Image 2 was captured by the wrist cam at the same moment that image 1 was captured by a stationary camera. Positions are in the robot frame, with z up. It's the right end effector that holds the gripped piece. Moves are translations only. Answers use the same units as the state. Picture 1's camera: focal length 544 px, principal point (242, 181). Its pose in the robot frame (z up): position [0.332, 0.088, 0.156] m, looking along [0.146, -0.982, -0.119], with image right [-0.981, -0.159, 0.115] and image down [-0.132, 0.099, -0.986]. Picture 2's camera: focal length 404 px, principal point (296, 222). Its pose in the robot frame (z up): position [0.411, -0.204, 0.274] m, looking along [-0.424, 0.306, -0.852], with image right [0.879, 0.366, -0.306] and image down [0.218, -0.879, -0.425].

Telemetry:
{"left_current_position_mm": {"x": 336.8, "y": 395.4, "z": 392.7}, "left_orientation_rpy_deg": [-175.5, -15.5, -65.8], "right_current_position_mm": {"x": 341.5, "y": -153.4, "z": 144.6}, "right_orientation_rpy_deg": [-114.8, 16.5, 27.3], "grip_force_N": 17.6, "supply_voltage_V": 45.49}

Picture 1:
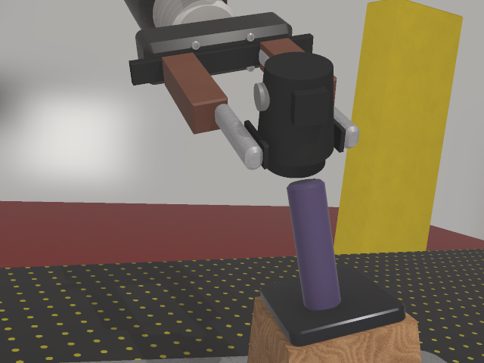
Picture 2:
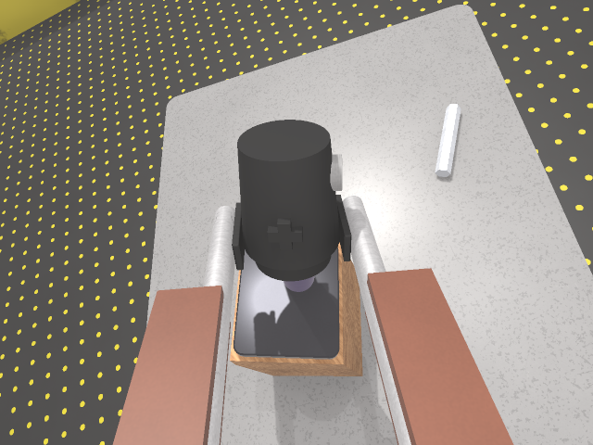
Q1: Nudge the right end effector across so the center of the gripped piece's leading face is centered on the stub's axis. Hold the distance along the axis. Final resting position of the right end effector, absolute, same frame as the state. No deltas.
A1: {"x": 336.9, "y": -141.3, "z": 144.6}

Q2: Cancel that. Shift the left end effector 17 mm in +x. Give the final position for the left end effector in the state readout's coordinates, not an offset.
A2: {"x": 353.8, "y": 395.4, "z": 392.7}
